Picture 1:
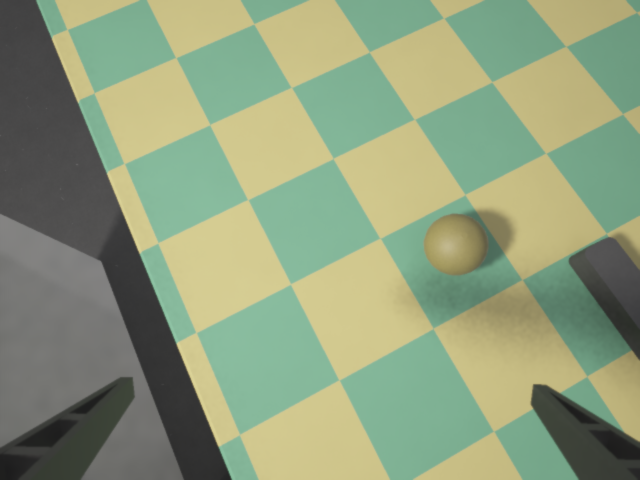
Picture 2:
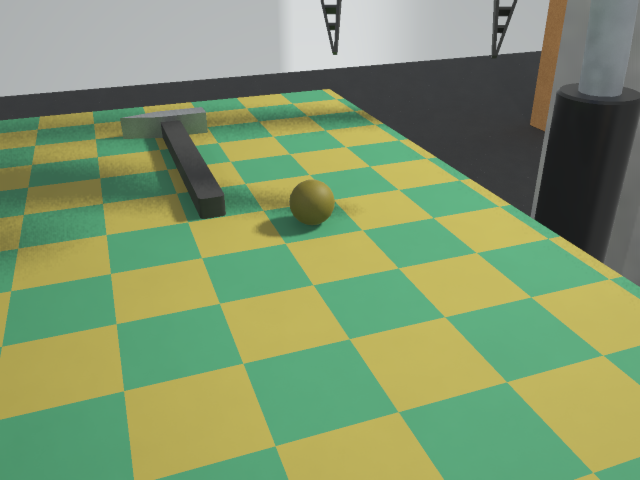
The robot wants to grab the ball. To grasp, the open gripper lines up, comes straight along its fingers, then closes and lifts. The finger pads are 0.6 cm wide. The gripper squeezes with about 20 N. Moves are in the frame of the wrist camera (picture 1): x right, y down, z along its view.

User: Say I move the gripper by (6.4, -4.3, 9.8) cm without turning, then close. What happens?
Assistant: It's held firmly, and lifts cleanly.

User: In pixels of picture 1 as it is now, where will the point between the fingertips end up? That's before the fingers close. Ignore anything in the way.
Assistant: (453, 236)

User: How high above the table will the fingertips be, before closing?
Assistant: 2.1 cm

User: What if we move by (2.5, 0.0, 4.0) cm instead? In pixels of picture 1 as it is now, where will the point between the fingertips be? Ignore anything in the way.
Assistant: (394, 352)

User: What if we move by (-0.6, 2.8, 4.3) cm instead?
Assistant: (311, 426)
